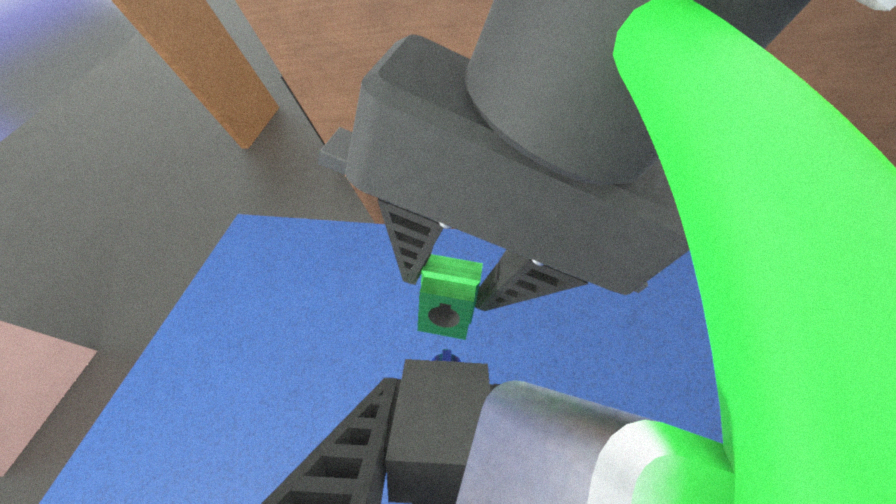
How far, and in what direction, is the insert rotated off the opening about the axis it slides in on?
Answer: 4 degrees counterclockwise
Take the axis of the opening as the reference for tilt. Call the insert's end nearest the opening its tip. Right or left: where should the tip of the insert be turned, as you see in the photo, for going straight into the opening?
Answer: right
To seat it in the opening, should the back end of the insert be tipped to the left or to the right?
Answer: left
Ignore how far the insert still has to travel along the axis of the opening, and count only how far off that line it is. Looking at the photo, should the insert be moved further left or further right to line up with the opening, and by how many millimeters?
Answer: Further left, 5 mm
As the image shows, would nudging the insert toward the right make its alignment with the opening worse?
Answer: Yes
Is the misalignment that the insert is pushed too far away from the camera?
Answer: No
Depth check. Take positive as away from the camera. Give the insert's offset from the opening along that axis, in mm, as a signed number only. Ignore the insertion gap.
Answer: -2
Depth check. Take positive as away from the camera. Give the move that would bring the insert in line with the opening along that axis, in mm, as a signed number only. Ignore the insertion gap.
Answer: +2
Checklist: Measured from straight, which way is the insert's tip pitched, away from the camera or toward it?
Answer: The tip is pitched 13° away from the camera.
